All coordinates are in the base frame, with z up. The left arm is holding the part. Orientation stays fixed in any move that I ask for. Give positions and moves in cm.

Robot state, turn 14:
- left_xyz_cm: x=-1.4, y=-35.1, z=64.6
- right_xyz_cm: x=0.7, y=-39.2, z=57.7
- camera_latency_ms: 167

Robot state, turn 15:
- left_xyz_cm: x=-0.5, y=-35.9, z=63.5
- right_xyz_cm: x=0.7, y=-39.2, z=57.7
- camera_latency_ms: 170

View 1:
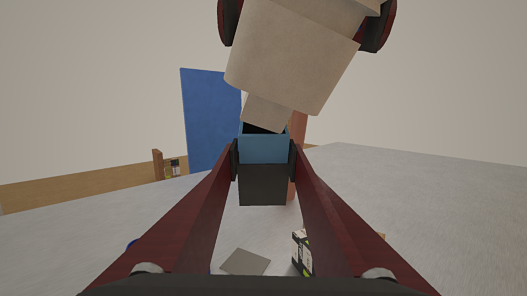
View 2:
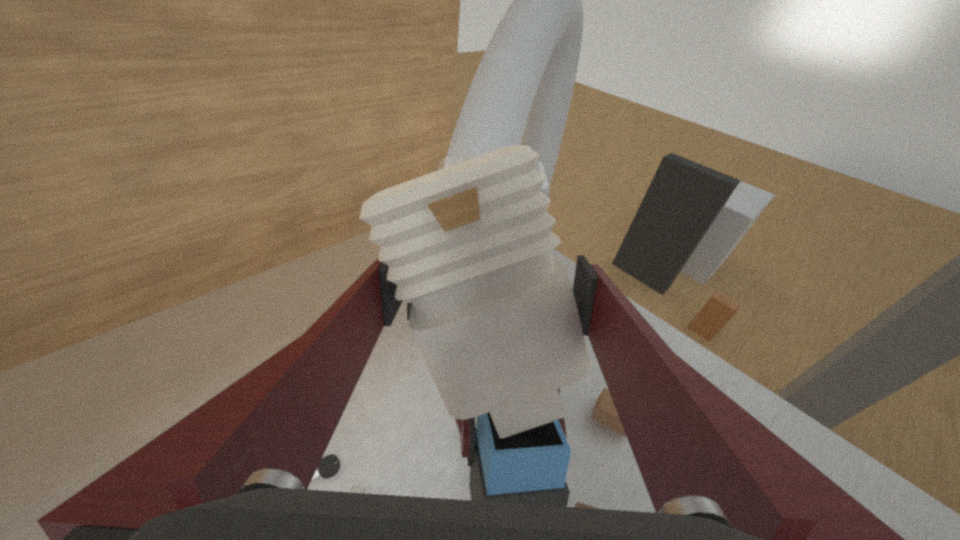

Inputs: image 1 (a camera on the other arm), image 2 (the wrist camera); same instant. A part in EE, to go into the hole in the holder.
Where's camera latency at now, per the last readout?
170 ms

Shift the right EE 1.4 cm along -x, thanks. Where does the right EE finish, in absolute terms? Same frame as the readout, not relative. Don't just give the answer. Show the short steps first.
Now at x=0.7, y=-39.2, z=57.7
Move by x=-1.4, y=0.0, z=0.0
x: 0.7 - 1.4 = -0.7
y: -39.2 + 0.0 = -39.2
z: 57.7 + 0.0 = 57.7
Answer: x=-0.7, y=-39.2, z=57.7
